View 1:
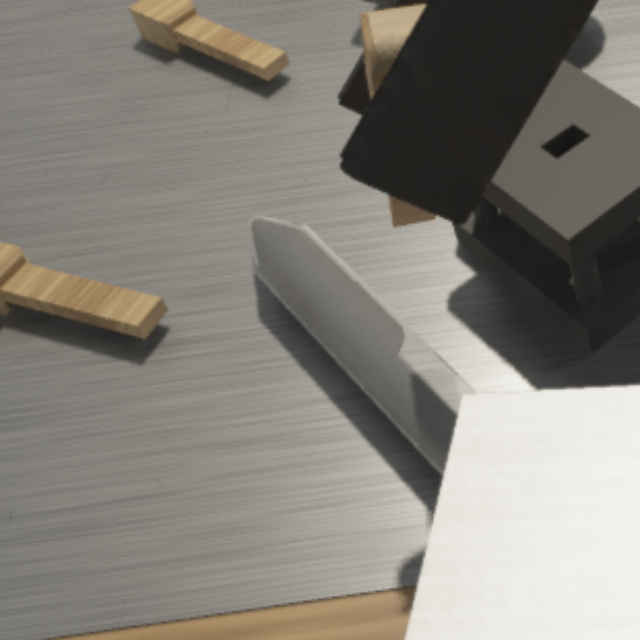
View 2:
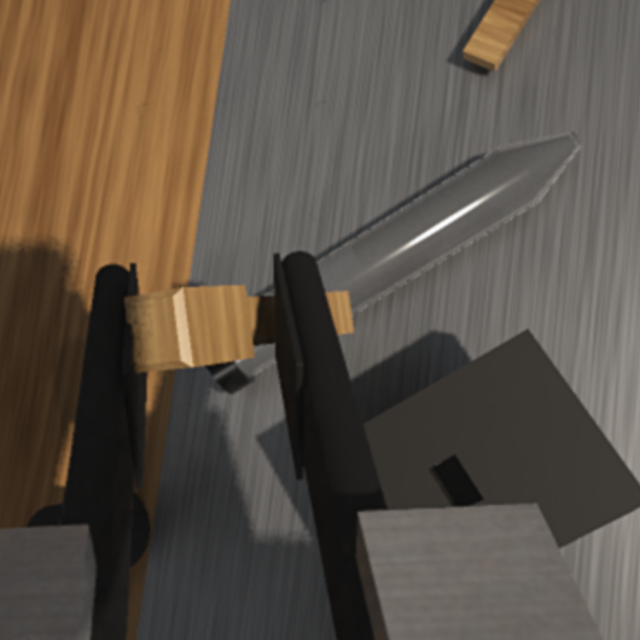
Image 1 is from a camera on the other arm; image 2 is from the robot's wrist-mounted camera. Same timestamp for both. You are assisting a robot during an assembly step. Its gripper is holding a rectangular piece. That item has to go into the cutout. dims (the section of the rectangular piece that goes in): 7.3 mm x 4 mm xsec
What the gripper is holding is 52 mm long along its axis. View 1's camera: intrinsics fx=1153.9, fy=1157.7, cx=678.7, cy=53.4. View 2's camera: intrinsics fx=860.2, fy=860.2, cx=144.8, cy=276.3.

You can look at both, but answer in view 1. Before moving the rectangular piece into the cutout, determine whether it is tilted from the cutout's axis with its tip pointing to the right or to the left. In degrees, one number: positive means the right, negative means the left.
-9
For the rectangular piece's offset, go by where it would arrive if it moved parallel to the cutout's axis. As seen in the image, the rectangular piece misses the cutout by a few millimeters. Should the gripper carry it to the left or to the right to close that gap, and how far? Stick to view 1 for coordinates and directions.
To the right, 29.7 mm
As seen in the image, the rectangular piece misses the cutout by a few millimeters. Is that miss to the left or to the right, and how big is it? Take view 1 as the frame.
To the left, 29.7 mm
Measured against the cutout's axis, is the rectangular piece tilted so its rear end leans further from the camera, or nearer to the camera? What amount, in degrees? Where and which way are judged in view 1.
18° nearer
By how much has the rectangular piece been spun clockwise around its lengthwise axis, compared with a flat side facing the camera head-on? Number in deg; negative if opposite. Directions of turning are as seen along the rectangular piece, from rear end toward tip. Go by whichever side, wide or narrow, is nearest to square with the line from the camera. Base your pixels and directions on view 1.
-7
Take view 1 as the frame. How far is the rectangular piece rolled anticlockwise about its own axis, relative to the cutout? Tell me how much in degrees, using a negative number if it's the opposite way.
-27
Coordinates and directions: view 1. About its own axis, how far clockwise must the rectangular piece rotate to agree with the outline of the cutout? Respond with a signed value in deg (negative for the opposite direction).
-27
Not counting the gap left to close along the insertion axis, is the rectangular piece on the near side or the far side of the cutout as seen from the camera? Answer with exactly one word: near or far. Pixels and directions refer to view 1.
near
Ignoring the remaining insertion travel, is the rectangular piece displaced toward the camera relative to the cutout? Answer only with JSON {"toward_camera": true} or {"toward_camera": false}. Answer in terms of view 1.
{"toward_camera": true}
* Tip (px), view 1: [412, 213]
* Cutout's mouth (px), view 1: [565, 141]
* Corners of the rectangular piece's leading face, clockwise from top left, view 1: [389, 207], [431, 199], [436, 219], [393, 227]
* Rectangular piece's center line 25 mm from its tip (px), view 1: [408, 136]
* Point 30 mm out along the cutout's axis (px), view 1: [541, 16]
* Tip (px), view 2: [340, 313]
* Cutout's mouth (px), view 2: [455, 483]
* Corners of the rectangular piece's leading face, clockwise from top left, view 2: [328, 293], [348, 290], [354, 332], [333, 334]
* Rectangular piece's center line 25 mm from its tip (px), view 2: [264, 320]
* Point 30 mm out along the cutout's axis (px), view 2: [441, 493]
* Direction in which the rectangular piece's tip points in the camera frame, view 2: [0.65, -0.02, 0.76]
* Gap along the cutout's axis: 7.3 mm
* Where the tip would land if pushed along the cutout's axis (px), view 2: [348, 318]
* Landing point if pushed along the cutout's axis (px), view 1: [421, 242]
